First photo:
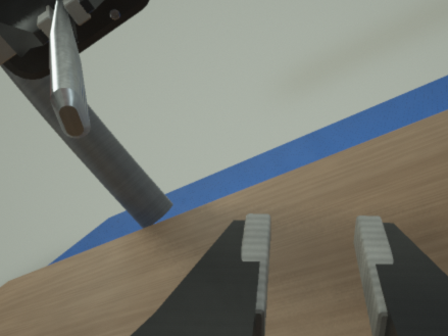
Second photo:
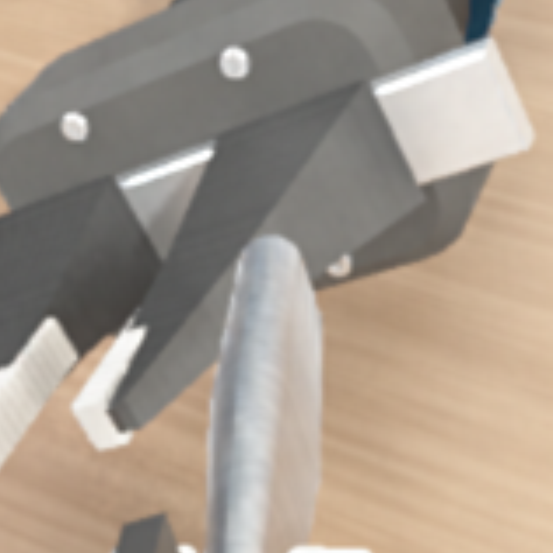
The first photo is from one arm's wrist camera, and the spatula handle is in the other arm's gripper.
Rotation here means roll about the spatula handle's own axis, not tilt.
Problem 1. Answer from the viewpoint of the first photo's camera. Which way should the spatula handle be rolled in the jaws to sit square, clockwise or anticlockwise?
Anticlockwise
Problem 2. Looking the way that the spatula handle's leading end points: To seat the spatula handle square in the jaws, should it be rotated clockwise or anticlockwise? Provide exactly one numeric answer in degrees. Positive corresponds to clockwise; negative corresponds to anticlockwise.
21
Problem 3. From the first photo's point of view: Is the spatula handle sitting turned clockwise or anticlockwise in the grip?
Clockwise
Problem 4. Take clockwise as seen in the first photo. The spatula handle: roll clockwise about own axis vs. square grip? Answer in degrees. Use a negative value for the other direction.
21
